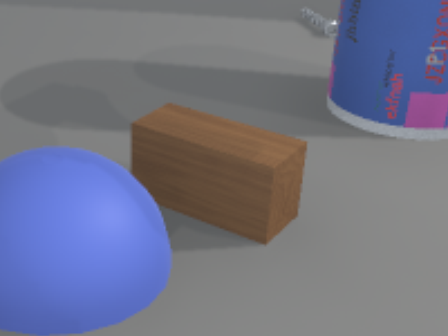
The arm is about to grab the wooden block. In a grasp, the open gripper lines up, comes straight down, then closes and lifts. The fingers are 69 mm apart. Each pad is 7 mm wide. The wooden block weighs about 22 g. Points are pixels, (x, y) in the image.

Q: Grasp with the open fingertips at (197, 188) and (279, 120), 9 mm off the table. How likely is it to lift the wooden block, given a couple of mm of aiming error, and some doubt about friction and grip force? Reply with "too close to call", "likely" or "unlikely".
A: unlikely
